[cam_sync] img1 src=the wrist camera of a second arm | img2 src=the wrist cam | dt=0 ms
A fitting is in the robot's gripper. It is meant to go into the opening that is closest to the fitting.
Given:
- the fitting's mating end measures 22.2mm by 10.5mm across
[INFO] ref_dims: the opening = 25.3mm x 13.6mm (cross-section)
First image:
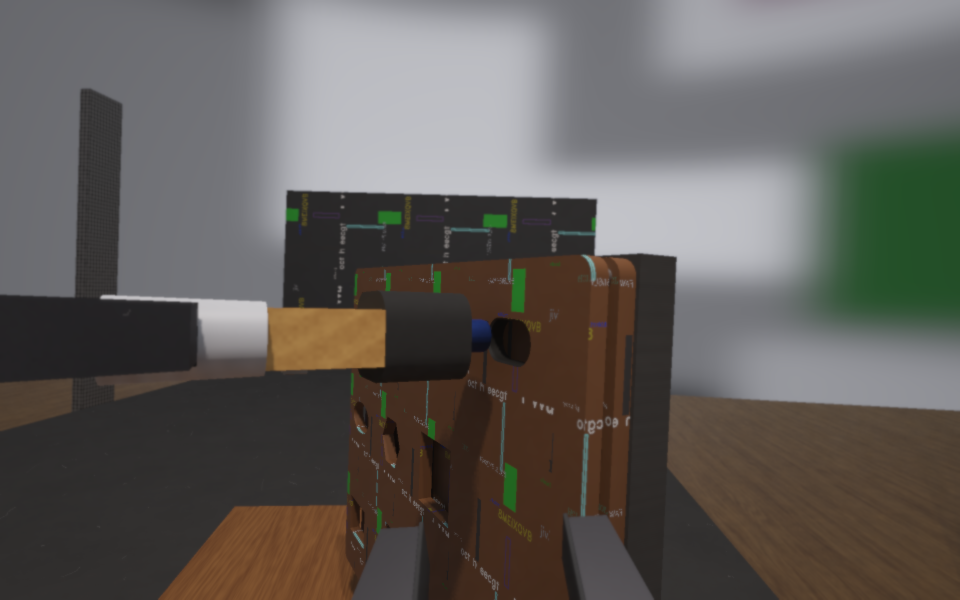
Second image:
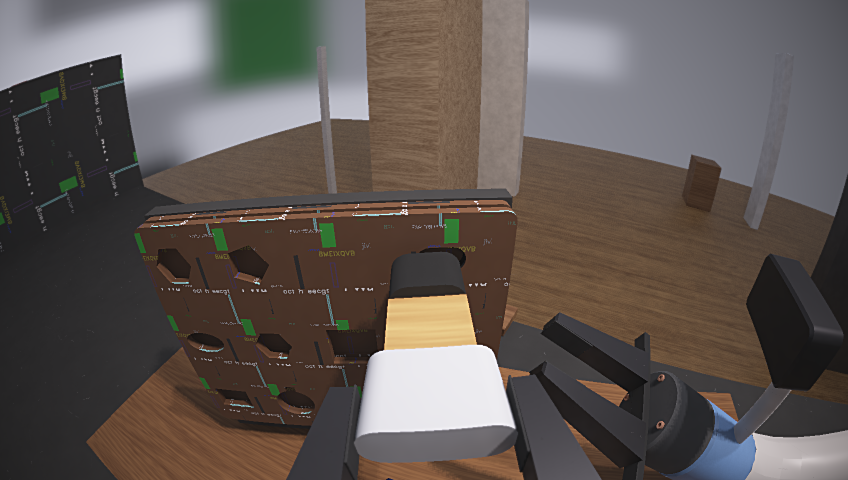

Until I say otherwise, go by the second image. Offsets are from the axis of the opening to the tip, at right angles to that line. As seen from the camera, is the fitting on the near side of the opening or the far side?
near
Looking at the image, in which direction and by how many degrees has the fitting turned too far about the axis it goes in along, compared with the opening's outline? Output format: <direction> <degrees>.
counterclockwise 3
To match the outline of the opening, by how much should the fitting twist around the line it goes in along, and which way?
Clockwise, 3°.
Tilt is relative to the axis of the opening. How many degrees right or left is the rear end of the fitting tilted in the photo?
2° left.
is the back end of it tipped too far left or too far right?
left
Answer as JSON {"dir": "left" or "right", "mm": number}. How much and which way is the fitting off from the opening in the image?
{"dir": "left", "mm": 8.4}
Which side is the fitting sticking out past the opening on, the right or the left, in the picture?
left
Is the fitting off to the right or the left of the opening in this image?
The left
